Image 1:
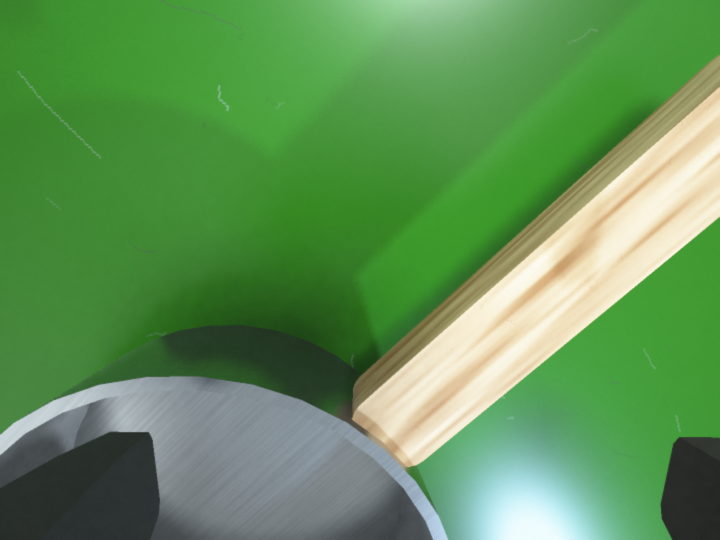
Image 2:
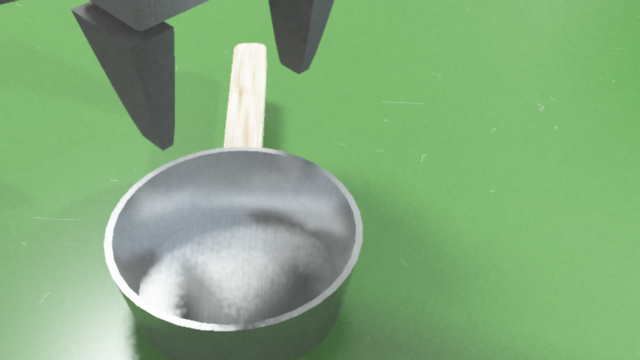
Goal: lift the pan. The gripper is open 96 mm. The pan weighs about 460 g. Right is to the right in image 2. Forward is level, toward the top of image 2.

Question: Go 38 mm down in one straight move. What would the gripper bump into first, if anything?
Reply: The pan
